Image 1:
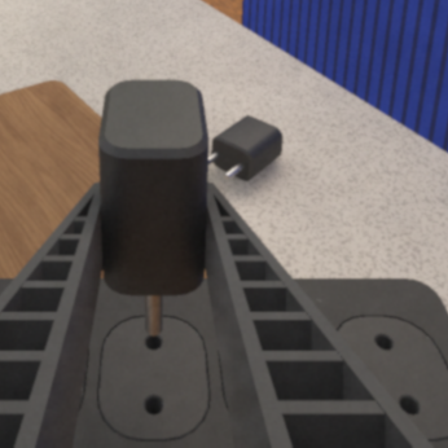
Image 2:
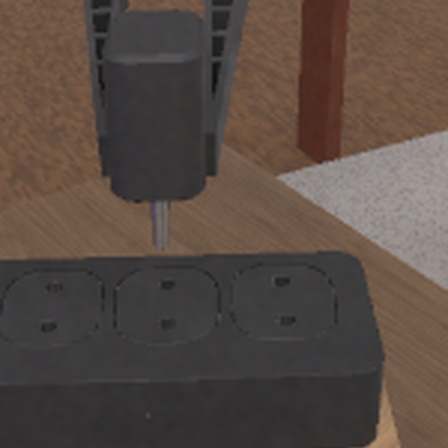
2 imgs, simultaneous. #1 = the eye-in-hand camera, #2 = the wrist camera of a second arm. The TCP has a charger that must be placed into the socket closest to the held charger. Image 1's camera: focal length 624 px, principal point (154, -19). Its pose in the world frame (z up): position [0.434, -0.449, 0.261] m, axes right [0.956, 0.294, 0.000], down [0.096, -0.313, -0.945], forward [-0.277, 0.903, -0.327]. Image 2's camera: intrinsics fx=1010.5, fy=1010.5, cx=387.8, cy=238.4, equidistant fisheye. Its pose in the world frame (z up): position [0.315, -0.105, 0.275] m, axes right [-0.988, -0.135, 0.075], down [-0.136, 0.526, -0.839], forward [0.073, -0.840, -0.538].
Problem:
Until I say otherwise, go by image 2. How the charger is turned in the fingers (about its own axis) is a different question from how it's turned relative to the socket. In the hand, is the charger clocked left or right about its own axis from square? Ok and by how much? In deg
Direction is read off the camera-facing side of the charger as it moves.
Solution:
0°
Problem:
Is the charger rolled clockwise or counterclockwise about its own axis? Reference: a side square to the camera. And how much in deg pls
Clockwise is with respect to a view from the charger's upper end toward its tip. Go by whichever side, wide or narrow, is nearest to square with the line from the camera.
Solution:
3° clockwise
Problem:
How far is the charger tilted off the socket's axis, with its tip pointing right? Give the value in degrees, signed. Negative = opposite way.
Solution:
0
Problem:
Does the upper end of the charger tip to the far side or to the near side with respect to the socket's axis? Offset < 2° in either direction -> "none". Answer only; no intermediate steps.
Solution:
none
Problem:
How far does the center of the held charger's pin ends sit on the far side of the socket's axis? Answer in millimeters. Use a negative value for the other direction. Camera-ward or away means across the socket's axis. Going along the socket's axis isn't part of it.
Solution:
0.0
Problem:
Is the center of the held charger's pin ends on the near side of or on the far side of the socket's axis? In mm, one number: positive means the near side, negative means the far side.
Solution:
0.0
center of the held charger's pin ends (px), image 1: (153, 299)
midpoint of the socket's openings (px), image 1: (153, 371)
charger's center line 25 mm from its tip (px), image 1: (153, 221)
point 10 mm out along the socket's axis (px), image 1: (153, 344)
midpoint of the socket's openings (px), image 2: (166, 303)
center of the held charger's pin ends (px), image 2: (162, 226)
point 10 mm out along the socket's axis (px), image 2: (164, 274)
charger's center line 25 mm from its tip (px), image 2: (158, 145)
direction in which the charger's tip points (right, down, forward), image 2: [-0.08, 0.84, 0.54]
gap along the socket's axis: 25.9 mm
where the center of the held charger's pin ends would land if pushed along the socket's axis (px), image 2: (166, 303)
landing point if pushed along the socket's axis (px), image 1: (153, 371)
